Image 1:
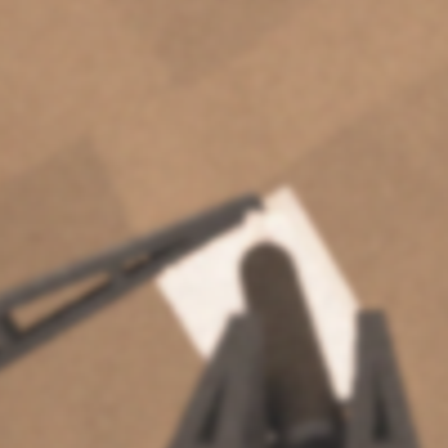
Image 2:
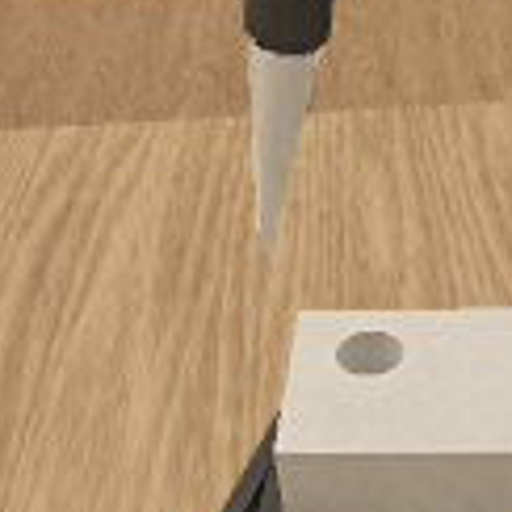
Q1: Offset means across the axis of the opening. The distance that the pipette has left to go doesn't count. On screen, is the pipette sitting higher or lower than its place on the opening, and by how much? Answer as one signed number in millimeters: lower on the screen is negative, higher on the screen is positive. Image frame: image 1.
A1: +11 mm

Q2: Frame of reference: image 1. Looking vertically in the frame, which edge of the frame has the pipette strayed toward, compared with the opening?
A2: The top edge

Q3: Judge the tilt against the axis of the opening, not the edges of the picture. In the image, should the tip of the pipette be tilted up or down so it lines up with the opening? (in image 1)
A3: down

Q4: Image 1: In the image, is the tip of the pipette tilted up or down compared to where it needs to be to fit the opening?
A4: up

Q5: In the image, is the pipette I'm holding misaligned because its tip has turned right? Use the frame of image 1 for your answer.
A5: No

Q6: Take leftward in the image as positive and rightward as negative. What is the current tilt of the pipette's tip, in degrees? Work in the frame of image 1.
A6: 7°

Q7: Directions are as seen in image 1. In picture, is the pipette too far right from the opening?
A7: No
